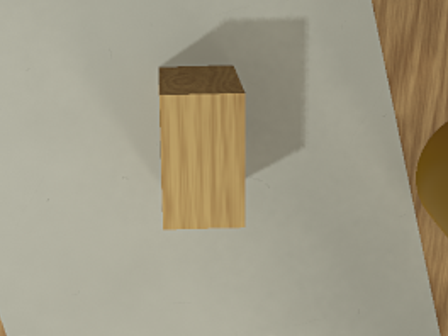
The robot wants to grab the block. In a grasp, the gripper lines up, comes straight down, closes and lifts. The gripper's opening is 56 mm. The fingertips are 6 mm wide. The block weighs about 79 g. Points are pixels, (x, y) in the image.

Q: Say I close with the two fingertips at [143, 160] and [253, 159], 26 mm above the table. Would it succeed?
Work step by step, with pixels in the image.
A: Way in: clear.
The fingers overlap it by 21 mm from their tips.
Width at the pads: 39 mm
Once gripped, the pads press on it head-on.
Weight: about 79 g
Center of mass: [199, 143], 8 mm horizontally from the middle of where it's gripped
The pads can hold that.
Answer: Yes
